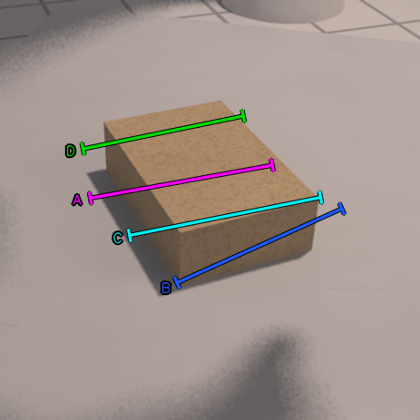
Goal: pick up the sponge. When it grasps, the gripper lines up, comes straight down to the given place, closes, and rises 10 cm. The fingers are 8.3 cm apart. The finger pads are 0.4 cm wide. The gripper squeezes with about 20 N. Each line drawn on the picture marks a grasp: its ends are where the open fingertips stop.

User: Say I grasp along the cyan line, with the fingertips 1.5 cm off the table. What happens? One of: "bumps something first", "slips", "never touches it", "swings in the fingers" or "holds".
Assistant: holds
